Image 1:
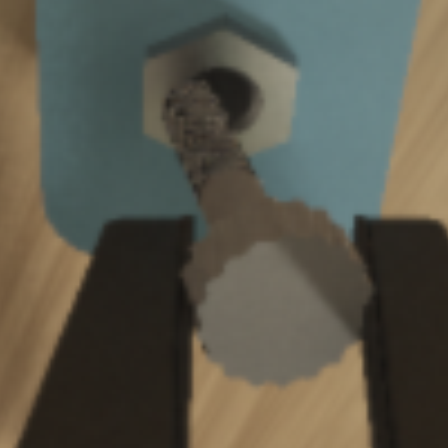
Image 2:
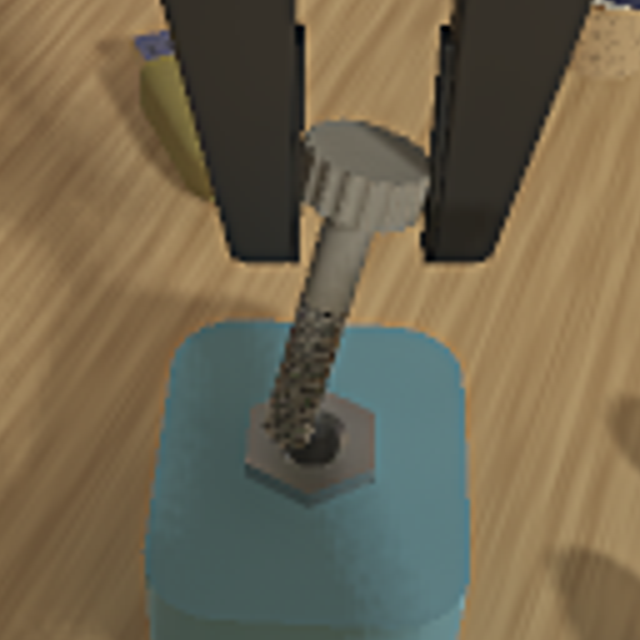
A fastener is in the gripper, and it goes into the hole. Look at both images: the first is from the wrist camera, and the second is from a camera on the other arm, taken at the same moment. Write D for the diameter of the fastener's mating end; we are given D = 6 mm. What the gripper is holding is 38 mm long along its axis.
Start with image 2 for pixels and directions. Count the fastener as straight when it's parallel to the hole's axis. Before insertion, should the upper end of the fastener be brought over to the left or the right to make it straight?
left
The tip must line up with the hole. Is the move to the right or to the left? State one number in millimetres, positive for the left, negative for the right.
-3.0
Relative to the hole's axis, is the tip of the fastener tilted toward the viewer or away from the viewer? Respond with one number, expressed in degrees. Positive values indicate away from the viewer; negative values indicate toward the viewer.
-12
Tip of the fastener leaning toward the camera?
Yes
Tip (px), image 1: (188, 107)
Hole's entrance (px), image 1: (218, 102)
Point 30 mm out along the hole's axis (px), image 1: (217, 312)
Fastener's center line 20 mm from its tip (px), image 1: (233, 202)
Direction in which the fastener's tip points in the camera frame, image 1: [-0.22, -0.52, 0.82]
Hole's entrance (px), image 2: (311, 437)
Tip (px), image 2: (286, 431)
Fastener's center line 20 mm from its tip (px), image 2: (328, 291)
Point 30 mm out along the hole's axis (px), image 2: (320, 247)
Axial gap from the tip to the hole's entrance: 0.9 mm
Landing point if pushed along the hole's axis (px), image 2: (286, 436)
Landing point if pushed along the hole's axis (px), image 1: (188, 101)
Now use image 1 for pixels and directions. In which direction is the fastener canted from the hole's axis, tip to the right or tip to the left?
Left
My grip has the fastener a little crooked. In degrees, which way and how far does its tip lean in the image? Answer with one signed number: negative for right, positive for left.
13°
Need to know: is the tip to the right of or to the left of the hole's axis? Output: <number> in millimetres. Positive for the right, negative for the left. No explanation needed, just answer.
-3.0
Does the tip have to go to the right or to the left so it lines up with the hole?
Right
